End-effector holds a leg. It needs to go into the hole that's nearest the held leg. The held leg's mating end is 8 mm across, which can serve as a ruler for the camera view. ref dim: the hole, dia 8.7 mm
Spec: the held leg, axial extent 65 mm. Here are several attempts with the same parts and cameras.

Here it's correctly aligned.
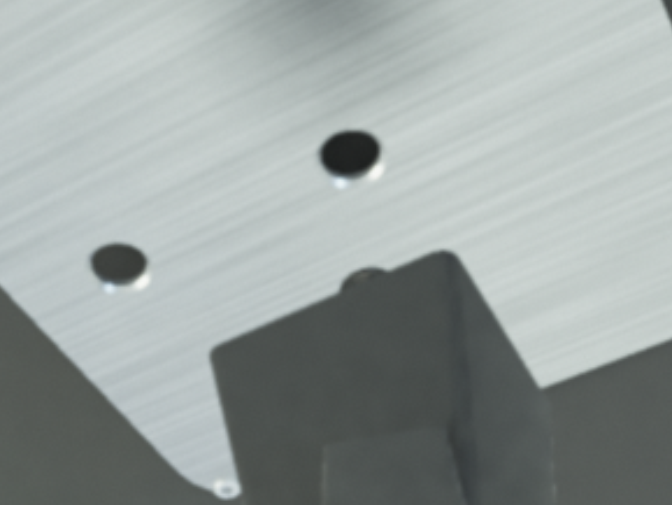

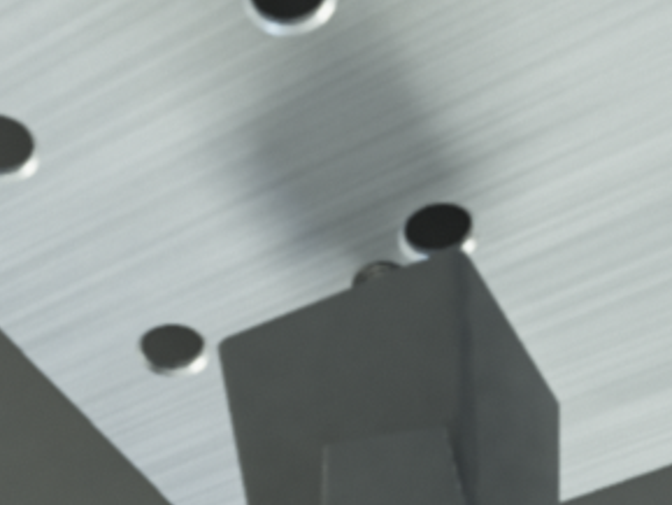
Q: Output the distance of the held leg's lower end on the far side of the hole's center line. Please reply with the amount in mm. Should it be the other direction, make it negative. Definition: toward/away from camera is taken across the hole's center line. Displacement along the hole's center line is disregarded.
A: 3.4

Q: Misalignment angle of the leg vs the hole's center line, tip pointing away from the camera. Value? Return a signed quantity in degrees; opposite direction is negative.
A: -1.0

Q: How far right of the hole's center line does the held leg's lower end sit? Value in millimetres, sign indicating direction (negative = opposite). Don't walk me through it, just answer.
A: -7.9
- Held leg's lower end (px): (382, 281)
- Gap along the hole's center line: 3.0 mm

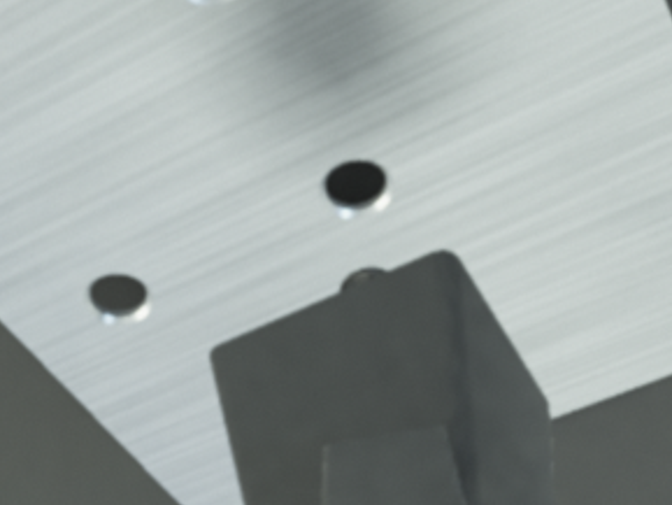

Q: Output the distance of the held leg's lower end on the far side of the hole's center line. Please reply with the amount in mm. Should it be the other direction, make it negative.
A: 0.0

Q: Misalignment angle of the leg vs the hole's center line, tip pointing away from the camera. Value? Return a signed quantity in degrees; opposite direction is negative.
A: 0.0

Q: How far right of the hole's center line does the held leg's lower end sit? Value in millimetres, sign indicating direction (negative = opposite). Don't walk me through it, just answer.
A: -0.2
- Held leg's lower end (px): (369, 288)
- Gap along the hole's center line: 20.1 mm

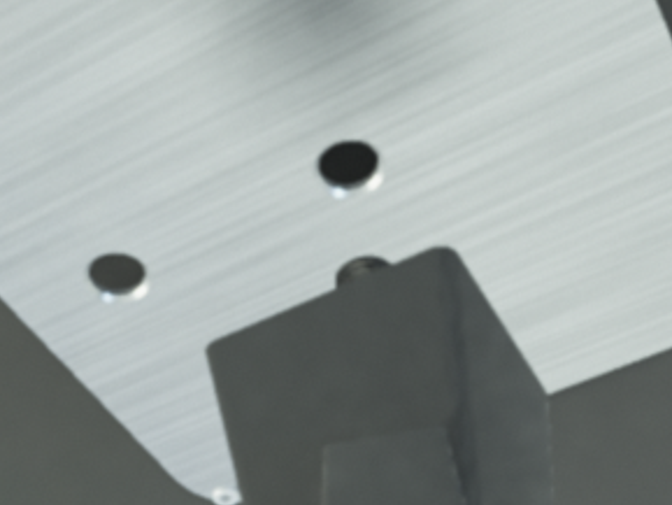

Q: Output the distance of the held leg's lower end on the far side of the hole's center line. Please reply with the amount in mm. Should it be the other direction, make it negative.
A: -3.0

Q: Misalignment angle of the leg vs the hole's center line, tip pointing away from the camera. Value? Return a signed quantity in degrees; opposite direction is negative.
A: -2.7
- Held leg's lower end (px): (365, 276)
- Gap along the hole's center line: 25.8 mm

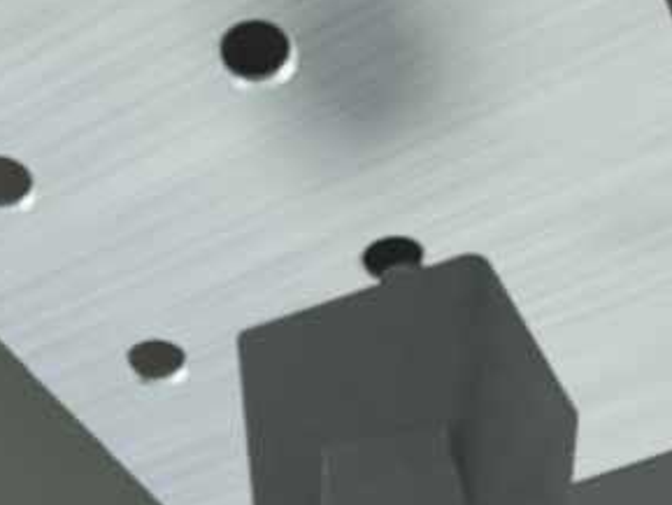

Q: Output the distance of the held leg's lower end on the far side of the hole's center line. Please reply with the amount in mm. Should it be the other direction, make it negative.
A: -10.2

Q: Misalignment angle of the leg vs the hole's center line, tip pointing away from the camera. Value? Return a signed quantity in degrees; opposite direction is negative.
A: -0.1

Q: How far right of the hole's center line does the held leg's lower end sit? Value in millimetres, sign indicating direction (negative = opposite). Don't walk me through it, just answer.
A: 1.6
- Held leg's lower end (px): (409, 284)
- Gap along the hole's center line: 15.7 mm

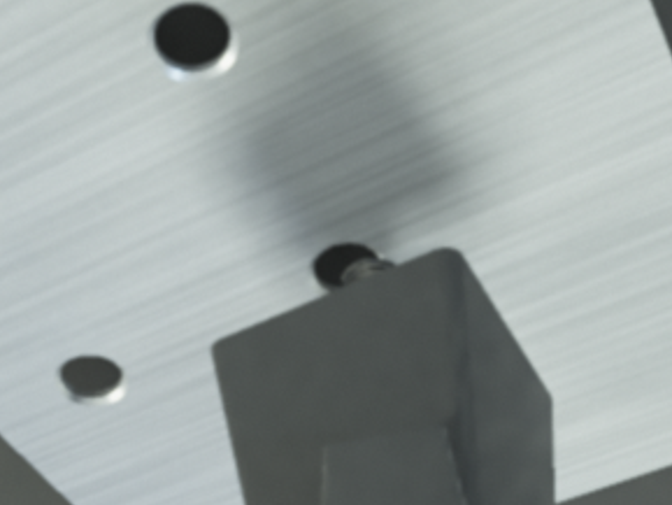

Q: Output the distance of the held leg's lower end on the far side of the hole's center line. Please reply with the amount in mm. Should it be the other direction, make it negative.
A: -0.9

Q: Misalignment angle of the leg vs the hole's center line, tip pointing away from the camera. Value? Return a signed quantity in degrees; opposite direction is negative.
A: -1.9

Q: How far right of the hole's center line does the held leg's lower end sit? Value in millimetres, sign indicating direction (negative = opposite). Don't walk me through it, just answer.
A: 3.0
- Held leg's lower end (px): (372, 279)
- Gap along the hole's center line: 2.9 mm

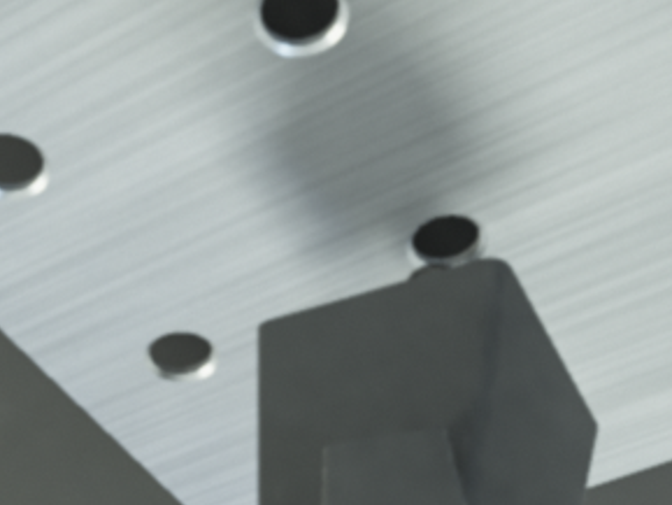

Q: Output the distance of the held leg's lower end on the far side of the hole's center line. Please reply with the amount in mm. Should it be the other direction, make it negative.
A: 2.9

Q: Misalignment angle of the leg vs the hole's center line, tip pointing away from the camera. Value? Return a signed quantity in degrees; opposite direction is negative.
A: 3.6

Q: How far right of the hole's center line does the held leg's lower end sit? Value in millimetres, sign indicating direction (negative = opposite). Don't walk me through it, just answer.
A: -2.1
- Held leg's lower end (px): (437, 284)
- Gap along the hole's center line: 3.6 mm

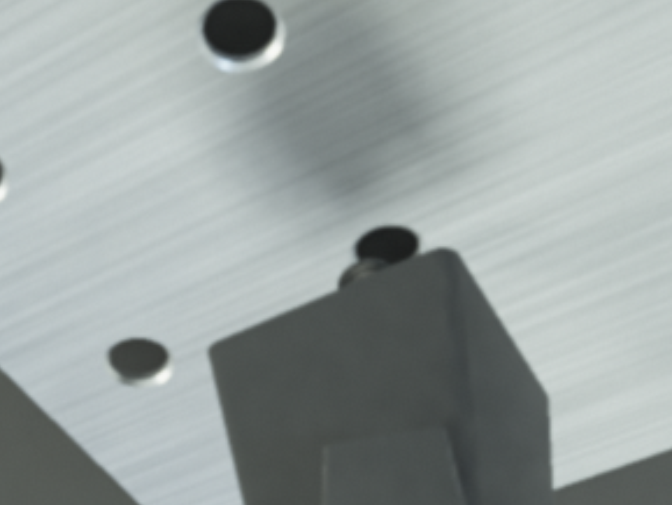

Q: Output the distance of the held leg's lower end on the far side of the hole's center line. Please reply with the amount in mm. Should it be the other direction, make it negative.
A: -3.8

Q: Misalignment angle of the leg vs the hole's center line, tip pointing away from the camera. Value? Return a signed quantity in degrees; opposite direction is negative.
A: -1.1

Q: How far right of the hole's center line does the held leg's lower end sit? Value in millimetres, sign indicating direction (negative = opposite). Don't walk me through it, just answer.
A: -3.0
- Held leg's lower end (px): (368, 280)
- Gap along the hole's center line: 8.5 mm
